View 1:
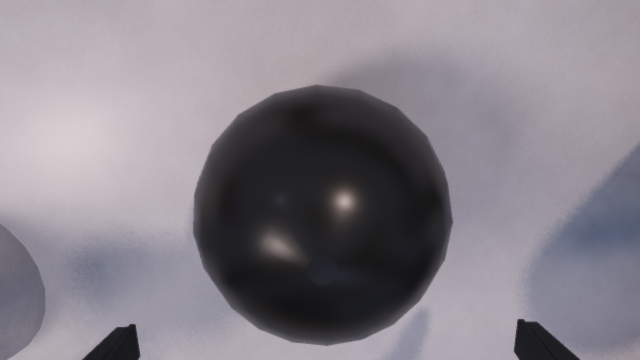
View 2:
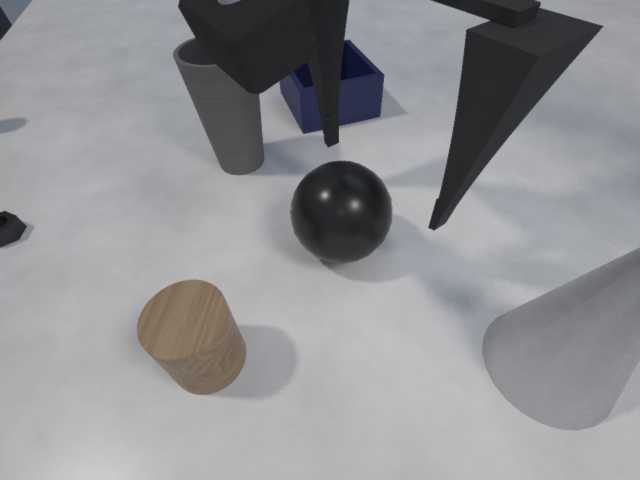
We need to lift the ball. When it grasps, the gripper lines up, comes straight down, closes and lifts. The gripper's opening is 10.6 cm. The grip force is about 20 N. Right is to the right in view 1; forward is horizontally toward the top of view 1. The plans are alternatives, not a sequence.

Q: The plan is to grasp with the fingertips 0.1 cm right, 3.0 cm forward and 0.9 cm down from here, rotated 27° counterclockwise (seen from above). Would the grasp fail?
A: No

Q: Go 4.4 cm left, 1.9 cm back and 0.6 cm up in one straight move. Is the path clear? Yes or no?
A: Yes

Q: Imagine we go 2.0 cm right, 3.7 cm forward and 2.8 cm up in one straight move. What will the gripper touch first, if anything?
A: Nothing
